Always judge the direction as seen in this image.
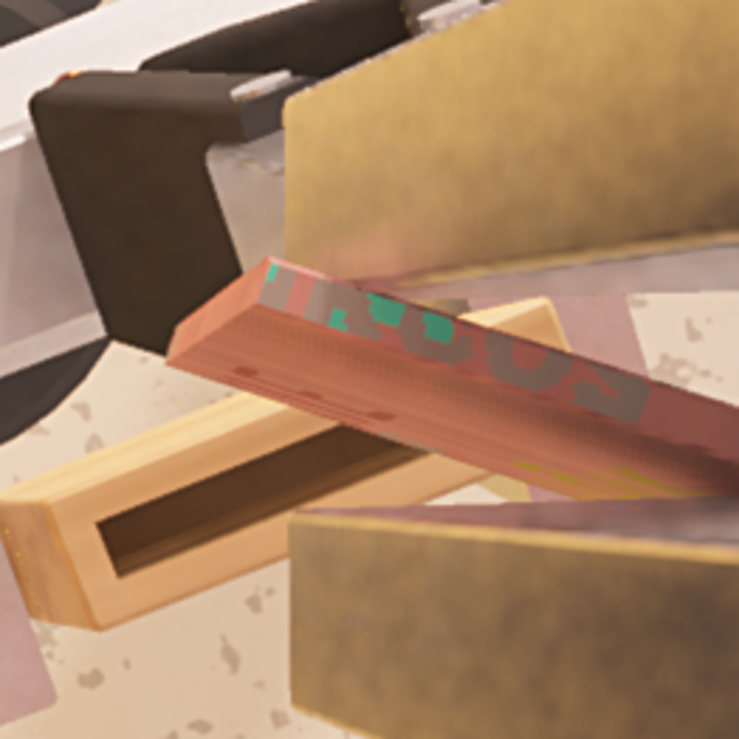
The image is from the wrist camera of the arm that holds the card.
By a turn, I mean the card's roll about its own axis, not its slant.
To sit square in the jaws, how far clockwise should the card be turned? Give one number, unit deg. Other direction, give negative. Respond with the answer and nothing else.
-20

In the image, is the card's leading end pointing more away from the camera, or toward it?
Away
